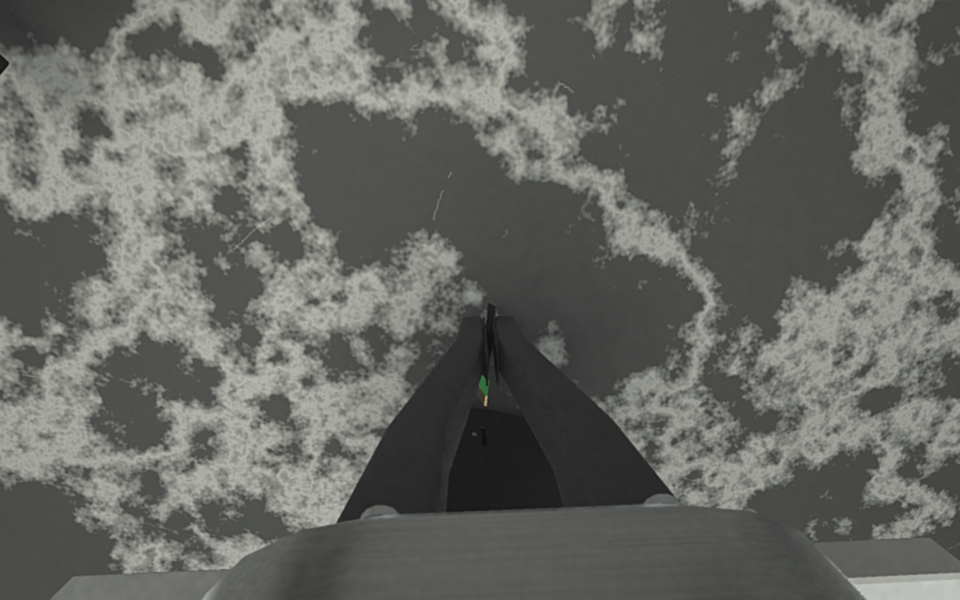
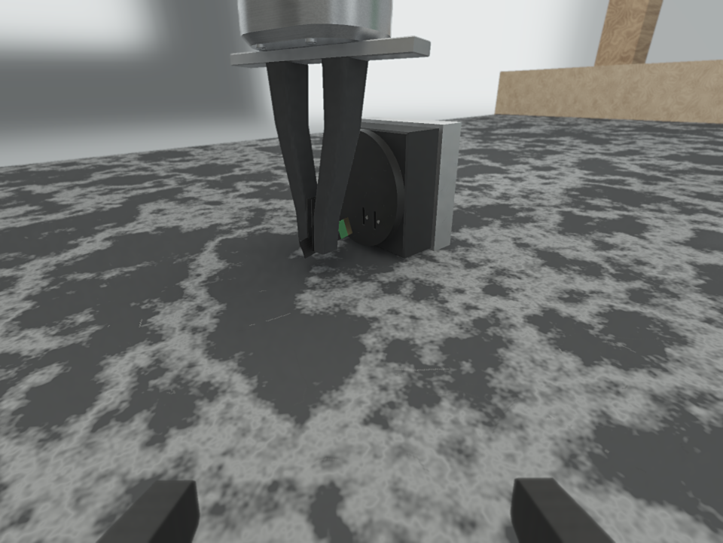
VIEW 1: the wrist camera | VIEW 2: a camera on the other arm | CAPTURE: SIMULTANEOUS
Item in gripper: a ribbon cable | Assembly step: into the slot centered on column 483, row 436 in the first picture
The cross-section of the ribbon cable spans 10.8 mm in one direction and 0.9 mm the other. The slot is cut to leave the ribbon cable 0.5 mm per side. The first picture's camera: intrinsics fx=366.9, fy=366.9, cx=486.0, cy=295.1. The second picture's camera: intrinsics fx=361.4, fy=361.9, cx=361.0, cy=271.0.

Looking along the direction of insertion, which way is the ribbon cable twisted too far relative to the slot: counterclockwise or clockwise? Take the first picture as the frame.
counterclockwise
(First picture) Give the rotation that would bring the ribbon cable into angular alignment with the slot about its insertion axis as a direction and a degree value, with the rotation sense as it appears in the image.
clockwise 11 deg
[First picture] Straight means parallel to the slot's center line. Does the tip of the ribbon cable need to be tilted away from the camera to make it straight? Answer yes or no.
yes
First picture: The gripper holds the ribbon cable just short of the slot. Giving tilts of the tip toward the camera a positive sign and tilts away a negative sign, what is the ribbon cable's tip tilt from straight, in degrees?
+7°
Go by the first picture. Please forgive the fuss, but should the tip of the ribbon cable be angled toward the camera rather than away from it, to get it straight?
No
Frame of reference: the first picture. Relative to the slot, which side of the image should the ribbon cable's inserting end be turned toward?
Left
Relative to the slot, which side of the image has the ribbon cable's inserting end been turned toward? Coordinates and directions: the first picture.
Right
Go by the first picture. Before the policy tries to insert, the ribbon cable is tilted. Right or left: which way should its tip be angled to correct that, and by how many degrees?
Left, 6 degrees
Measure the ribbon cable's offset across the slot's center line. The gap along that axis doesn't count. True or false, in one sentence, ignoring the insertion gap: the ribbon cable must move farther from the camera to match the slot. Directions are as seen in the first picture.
False, it must not move farther from the camera.
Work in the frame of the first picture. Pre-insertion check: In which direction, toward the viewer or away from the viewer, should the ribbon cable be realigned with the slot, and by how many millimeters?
Toward the viewer, 1.2 mm
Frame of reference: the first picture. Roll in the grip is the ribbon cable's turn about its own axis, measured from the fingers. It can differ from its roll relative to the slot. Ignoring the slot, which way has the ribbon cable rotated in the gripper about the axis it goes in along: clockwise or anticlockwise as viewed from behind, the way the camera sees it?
anticlockwise
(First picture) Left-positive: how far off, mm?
3.9 mm
